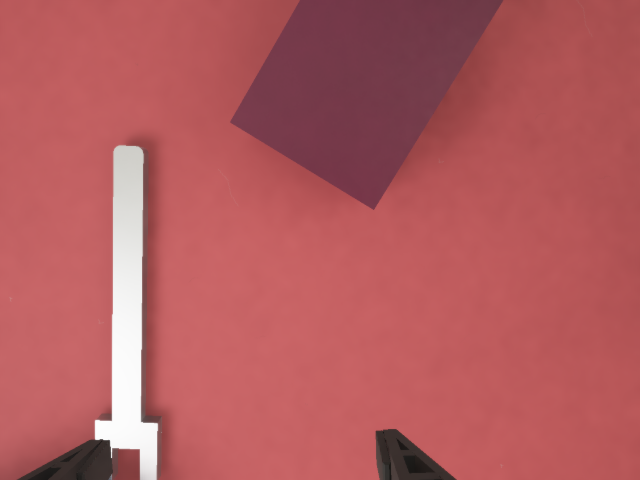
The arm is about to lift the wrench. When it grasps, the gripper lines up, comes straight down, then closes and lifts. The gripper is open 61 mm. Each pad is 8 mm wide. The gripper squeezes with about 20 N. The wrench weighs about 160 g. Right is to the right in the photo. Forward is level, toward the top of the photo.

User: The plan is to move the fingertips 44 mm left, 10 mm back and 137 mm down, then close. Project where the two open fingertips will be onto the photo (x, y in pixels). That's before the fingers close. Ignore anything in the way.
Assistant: (127, 330) and (254, 325)

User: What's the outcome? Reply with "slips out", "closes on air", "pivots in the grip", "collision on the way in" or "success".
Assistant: collision on the way in

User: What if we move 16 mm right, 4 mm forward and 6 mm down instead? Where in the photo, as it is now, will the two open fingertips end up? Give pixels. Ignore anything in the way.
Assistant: (186, 429) and (439, 420)

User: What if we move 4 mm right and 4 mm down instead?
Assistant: (134, 446) and (389, 438)

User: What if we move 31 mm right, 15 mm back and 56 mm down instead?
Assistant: (268, 413) and (451, 406)
